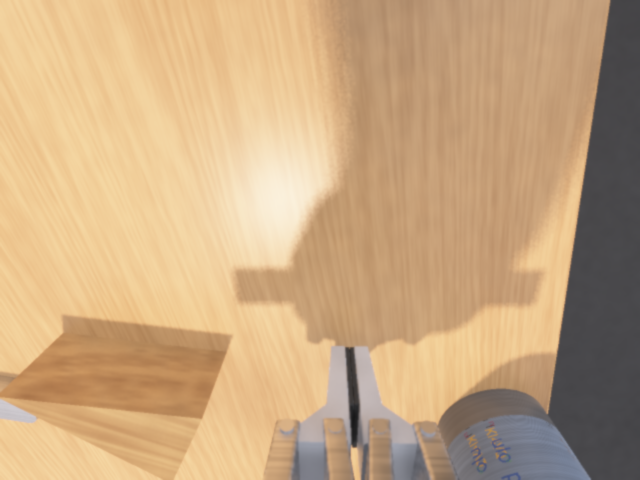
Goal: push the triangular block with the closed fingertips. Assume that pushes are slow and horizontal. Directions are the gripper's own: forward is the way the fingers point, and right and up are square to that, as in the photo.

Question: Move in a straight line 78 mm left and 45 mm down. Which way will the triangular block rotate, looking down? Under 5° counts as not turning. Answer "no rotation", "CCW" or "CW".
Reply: CW
